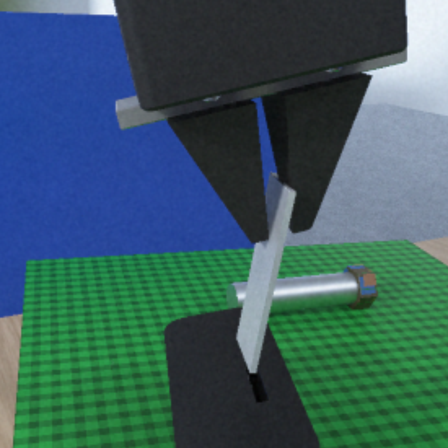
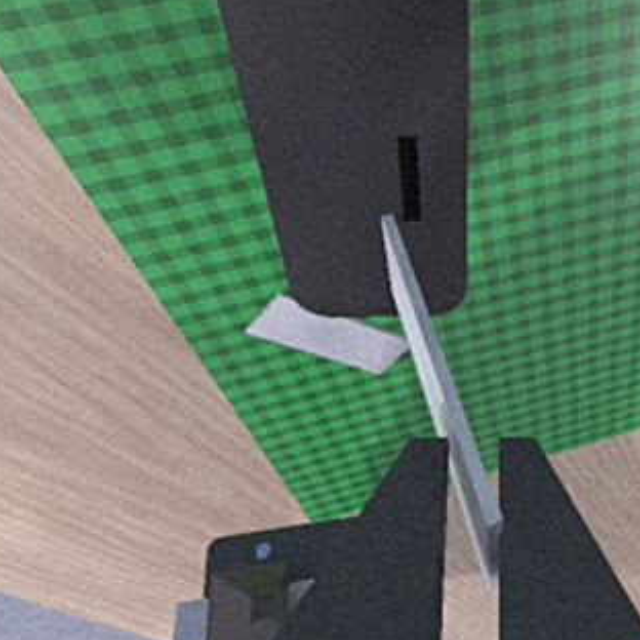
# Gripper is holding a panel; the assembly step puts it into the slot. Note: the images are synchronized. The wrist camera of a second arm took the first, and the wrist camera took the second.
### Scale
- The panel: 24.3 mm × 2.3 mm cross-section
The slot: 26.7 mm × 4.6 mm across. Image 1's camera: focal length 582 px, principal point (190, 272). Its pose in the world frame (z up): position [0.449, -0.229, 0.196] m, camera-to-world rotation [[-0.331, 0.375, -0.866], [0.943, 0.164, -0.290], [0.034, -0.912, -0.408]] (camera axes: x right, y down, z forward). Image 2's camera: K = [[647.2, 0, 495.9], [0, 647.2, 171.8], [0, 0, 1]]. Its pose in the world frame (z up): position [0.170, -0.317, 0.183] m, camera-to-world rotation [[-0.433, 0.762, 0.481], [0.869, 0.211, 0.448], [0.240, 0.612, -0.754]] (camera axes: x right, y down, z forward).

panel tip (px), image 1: (245, 355)
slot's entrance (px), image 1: (256, 380)
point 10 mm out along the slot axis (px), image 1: (253, 360)
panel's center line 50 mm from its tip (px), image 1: (272, 230)
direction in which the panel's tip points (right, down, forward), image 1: [-0.14, 0.91, 0.39]
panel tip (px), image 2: (392, 254)
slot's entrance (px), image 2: (409, 181)
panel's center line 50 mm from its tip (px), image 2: (460, 454)
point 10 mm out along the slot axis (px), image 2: (407, 209)
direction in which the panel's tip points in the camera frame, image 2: [-0.35, -0.59, 0.73]
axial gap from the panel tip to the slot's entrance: 17.5 mm
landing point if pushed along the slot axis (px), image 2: (397, 203)
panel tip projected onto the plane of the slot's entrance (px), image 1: (250, 392)
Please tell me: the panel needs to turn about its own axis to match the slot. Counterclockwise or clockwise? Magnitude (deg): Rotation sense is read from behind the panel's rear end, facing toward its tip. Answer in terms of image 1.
clockwise, 2°
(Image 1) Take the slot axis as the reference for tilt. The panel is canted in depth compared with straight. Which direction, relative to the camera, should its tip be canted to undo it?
Away from the camera
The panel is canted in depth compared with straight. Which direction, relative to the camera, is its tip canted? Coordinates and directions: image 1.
Toward the camera
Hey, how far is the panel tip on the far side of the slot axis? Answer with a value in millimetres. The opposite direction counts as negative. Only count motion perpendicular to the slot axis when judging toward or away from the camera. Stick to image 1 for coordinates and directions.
-7.2
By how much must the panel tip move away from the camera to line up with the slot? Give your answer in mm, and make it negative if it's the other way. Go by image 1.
7.2
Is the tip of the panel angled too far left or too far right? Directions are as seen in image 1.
Too far left
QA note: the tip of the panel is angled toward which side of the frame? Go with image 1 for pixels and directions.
Left
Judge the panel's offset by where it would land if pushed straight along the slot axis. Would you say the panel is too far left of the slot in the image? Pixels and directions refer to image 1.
Yes
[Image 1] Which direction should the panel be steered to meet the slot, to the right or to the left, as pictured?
It should be steered to the right.
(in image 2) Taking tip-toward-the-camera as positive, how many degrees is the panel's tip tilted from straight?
-3 degrees
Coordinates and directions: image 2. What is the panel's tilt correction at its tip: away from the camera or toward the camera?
The tip needs 3° toward the camera.
